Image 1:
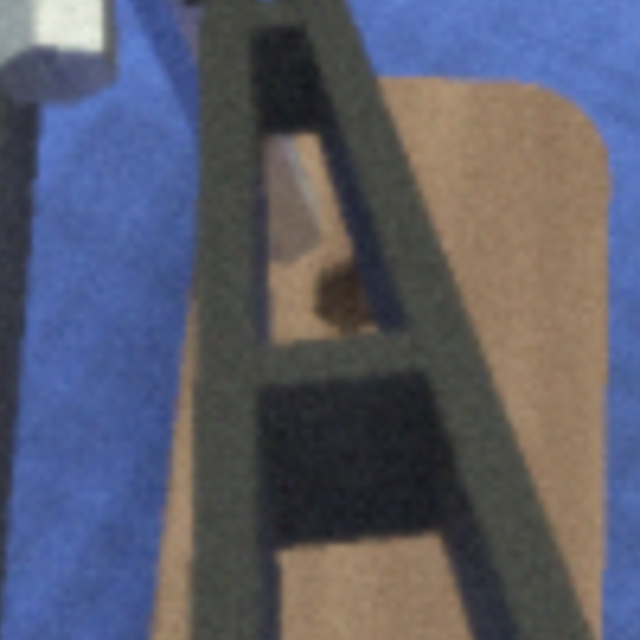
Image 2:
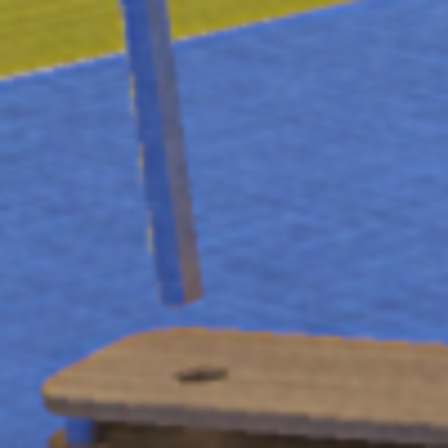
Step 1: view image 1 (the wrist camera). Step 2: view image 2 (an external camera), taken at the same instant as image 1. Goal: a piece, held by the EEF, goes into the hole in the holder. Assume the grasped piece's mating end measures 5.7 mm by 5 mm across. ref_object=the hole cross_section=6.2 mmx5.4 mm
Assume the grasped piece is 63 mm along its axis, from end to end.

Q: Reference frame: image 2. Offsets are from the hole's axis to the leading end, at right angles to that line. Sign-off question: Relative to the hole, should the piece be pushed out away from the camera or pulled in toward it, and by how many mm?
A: Out away from the camera, 3.5 mm
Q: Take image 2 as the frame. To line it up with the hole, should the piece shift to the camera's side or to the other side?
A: the other side
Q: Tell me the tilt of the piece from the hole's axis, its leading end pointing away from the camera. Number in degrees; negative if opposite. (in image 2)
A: 6
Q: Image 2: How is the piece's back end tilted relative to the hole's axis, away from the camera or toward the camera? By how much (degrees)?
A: Toward, 6 degrees
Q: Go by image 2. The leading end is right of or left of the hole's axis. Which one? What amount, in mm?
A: Left, 1.6 mm
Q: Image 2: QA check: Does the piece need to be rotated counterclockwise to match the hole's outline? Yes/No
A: No
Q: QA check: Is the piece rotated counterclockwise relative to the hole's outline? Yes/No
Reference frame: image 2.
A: Yes
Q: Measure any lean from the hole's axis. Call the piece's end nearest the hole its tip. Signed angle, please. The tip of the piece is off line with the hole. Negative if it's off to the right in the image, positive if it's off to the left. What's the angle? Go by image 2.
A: -2°
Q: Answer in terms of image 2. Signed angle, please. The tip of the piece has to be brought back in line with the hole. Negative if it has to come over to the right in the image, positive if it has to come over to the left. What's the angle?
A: 2°
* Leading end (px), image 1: (285, 230)
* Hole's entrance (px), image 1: (351, 290)
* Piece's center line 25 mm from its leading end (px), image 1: (206, 50)
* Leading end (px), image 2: (180, 298)
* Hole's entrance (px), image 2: (201, 374)
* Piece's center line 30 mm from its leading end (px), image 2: (148, 49)
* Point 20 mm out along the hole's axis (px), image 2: (187, 205)
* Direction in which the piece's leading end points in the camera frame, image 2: [0.08, 0.94, 0.34]
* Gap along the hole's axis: 10.1 mm
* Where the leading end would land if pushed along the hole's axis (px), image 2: (188, 383)
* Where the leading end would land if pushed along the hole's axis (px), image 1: (297, 293)
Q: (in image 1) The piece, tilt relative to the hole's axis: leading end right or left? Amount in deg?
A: Right, 6 degrees
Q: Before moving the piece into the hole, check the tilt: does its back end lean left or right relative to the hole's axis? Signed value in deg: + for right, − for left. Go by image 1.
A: -6
